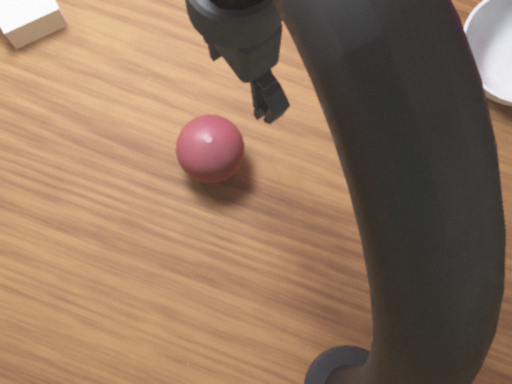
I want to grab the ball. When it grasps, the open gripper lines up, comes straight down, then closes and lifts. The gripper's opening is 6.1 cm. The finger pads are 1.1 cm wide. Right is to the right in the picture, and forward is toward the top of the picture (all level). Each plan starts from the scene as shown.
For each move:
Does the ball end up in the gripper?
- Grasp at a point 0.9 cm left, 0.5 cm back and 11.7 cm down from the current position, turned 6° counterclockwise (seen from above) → No.
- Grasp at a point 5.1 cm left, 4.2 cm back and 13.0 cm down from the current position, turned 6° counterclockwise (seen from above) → No.
